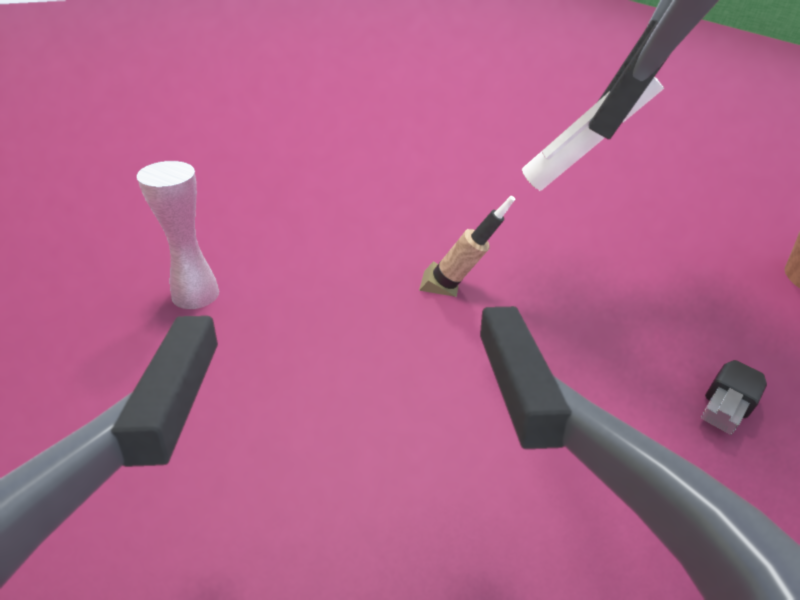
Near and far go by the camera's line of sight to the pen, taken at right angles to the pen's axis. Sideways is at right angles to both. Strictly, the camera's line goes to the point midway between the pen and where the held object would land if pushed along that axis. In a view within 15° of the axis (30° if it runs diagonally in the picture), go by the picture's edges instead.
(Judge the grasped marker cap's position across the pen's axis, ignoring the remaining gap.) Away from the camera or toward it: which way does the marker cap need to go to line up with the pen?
away
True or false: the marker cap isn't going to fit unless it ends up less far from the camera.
False
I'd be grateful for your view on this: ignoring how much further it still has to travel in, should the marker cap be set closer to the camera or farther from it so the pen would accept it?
farther
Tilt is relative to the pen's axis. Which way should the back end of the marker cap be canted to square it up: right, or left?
It should be canted left.
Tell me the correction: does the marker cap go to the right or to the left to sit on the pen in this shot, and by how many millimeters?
To the left, 1.2 millimeters
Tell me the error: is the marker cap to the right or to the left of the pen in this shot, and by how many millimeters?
To the right, 1.2 millimeters
